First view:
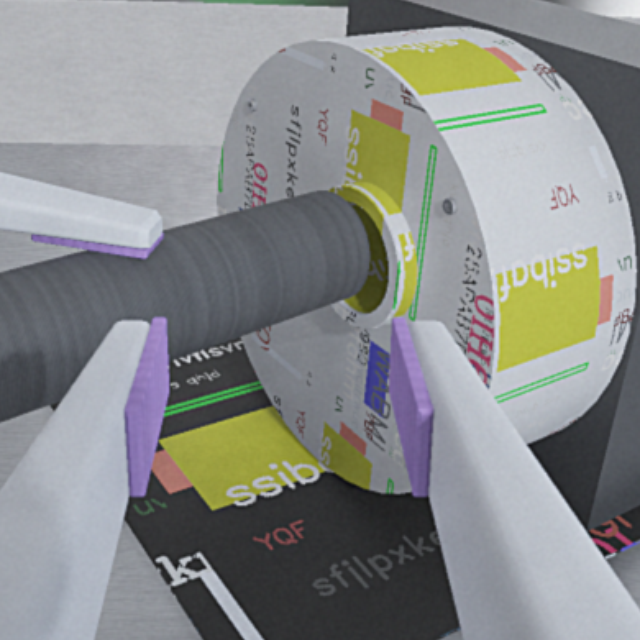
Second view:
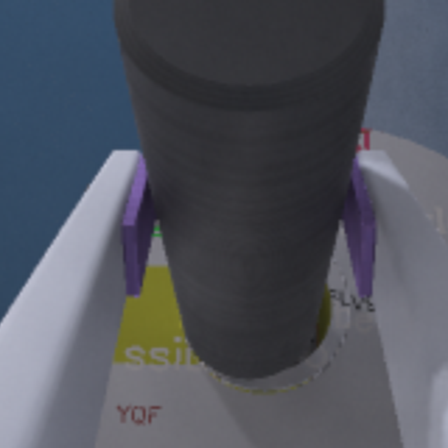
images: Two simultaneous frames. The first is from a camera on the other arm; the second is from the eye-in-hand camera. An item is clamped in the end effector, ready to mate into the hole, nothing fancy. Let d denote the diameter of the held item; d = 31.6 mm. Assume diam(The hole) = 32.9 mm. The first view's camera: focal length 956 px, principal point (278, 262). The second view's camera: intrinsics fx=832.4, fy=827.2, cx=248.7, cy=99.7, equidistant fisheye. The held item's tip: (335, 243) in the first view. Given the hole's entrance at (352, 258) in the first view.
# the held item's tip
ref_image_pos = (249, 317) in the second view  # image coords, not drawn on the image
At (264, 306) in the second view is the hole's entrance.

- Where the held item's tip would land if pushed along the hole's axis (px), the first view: (345, 241)
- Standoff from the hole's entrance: 3.7 mm
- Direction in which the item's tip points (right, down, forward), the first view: [0.76, -0.24, 0.60]
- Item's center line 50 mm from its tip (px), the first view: (189, 288)
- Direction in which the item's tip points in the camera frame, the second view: [0.00, 0.55, 0.84]
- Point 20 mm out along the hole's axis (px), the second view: (267, 287)
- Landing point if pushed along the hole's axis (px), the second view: (249, 320)

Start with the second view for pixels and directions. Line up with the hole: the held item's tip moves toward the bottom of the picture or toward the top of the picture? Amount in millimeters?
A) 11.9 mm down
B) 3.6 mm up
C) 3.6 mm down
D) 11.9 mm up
B

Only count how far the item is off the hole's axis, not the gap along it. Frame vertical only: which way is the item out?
Toward the bottom

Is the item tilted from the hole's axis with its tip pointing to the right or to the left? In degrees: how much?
Right, 0.5°

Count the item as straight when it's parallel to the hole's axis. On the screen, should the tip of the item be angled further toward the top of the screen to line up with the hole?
Yes

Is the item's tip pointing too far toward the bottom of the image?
Yes

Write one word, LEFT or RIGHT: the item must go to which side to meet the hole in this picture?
RIGHT
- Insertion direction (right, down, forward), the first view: [0.84, -0.20, 0.51]
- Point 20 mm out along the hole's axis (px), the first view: (293, 272)
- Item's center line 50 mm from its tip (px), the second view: (249, 232)
